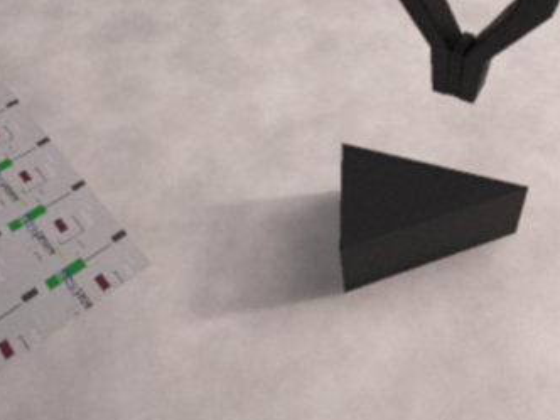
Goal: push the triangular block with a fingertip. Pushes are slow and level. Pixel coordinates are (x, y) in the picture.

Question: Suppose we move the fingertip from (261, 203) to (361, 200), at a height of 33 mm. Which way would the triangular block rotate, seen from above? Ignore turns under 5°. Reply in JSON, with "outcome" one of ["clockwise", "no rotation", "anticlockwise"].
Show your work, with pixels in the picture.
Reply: In the picture, it goes mostly right.
The center of mass is at (402, 214). Projected to the push's height, it's at (402, 201).
The push's line passes through the center of mass.
Pushing right, through the center of mass, slides it with almost no turn.
Answer: {"outcome": "no rotation"}
